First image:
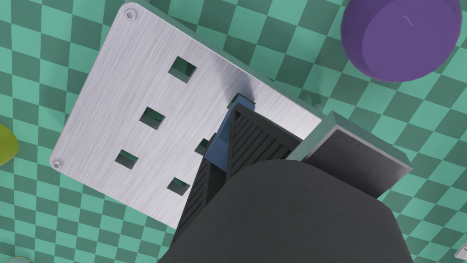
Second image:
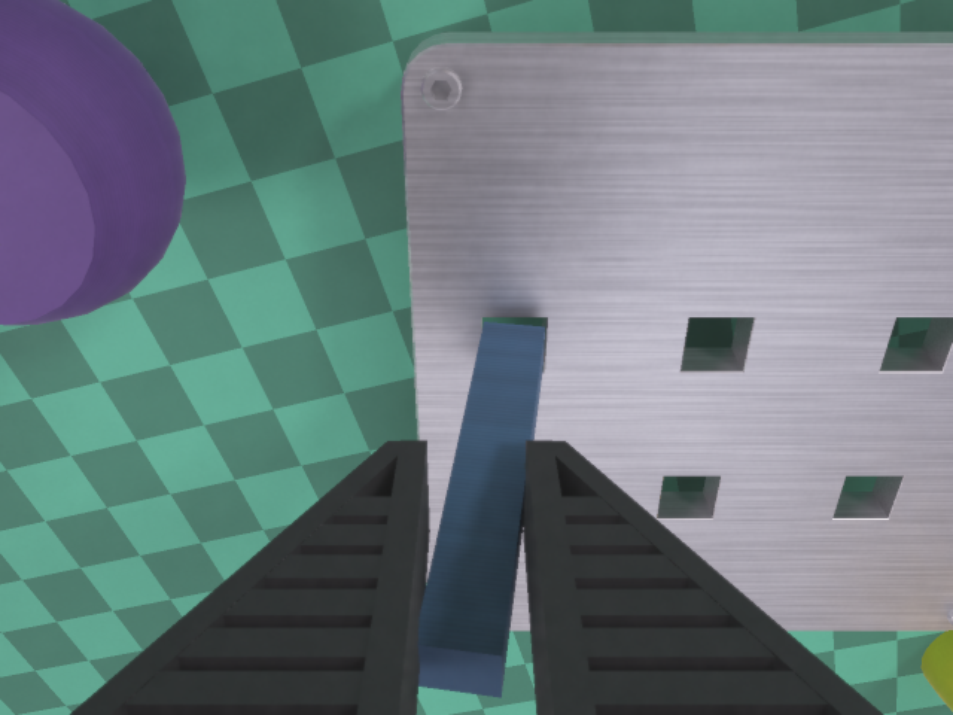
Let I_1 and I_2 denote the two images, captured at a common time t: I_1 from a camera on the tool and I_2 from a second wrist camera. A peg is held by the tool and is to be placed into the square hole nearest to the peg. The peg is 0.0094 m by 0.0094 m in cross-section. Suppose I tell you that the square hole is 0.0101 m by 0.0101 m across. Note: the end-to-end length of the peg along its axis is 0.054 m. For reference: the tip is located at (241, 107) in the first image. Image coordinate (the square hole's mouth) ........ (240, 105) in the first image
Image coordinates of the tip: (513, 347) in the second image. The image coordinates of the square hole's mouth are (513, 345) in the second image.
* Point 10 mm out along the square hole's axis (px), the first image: (239, 116)
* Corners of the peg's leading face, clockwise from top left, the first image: (239, 94), (255, 106), (244, 121), (228, 109)
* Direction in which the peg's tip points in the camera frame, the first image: [0.15, -0.36, 0.92]
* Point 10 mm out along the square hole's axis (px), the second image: (516, 381)
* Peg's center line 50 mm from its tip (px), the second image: (464, 640)
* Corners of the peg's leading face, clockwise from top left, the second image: (483, 321), (545, 326), (542, 372), (484, 366)
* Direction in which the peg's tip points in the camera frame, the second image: [0.15, -0.67, 0.73]
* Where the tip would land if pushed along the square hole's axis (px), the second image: (513, 342)
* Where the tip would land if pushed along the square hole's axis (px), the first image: (242, 106)

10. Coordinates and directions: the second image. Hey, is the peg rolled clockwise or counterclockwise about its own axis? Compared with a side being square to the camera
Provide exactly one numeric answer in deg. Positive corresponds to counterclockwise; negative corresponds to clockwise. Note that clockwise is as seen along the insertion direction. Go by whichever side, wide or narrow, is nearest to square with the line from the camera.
+6

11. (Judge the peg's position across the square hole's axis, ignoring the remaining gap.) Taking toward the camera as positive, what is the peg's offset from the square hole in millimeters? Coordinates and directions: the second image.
0.7 mm

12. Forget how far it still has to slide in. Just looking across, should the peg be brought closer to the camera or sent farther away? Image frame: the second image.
farther away

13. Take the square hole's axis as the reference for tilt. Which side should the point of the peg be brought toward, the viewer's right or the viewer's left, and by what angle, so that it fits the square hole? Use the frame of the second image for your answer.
The viewer's left, 9°

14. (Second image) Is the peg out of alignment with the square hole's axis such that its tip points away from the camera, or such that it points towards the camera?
Towards

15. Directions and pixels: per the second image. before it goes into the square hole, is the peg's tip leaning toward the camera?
yes
